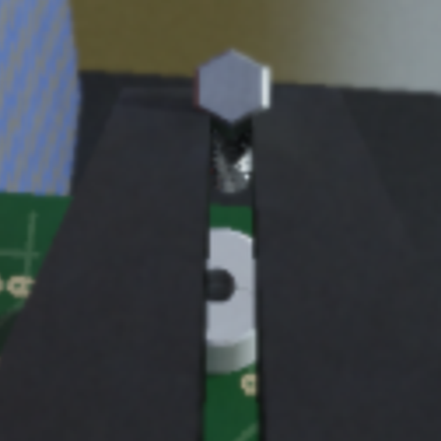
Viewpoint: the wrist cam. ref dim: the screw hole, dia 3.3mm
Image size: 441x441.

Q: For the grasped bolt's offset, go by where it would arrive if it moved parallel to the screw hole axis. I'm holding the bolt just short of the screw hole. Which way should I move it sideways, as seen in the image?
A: Left.
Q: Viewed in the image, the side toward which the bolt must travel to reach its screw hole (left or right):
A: Left
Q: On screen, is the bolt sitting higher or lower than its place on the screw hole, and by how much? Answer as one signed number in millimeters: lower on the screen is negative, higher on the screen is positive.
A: -2 mm
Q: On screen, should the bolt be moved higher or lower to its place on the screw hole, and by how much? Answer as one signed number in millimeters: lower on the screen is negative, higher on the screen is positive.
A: +2 mm
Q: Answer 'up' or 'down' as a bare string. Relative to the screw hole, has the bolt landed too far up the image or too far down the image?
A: down
